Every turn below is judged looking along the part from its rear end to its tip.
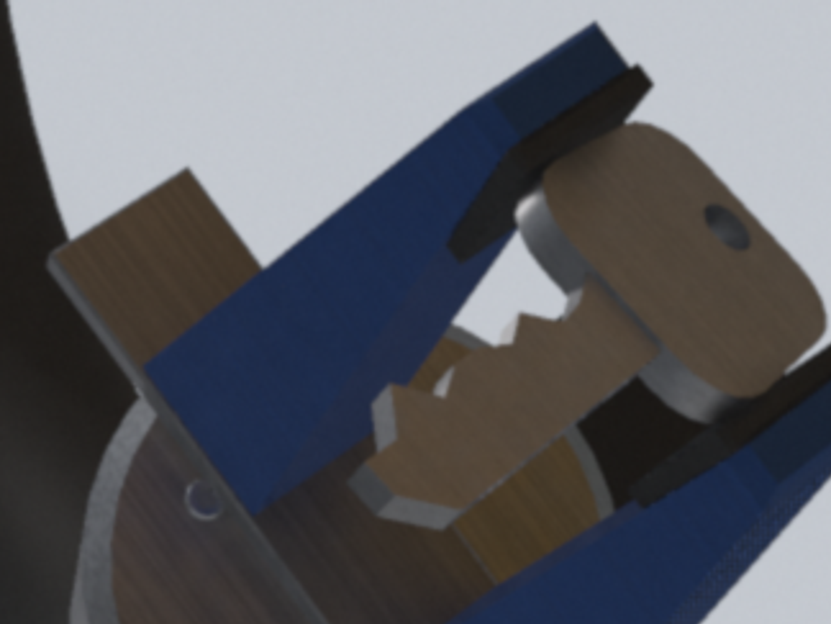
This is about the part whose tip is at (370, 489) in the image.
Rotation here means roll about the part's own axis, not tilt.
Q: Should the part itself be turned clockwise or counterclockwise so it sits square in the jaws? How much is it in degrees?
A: 5° counterclockwise
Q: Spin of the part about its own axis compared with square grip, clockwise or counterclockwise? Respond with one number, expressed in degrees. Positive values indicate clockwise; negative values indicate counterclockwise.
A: 5
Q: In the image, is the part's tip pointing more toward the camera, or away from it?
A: Toward
